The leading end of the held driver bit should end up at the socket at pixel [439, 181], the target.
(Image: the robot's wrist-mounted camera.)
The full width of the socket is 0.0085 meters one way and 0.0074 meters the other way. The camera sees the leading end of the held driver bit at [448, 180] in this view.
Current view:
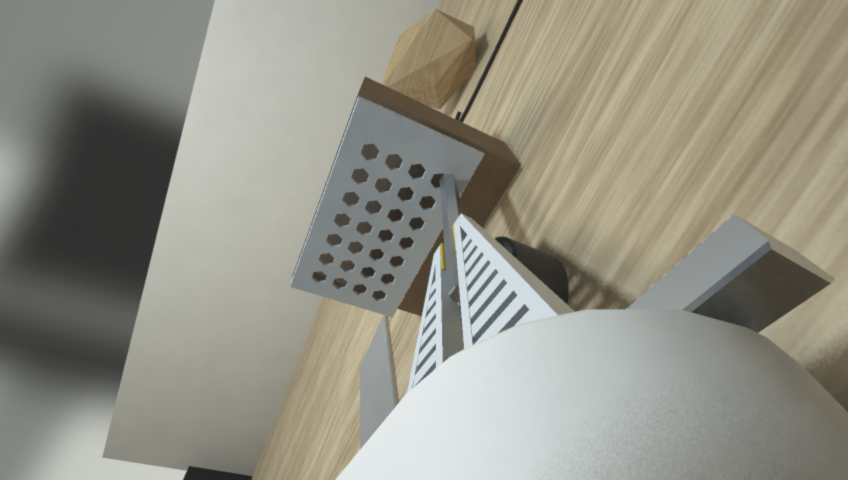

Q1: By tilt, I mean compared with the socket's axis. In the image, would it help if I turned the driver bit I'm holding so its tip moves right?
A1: No
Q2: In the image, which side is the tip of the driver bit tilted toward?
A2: Right
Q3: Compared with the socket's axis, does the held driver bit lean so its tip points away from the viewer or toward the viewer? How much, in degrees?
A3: toward, 1.3 degrees
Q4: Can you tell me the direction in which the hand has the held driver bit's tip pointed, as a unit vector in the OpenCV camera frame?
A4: [0.00, -0.57, 0.82]
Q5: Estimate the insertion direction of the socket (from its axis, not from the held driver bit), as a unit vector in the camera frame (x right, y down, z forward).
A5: [-0.06, -0.53, 0.84]
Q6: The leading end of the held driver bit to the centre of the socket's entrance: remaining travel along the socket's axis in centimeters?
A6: 0.17 cm
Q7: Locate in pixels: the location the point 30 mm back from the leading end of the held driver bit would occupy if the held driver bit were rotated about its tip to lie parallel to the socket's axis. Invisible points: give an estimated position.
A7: [456, 211]
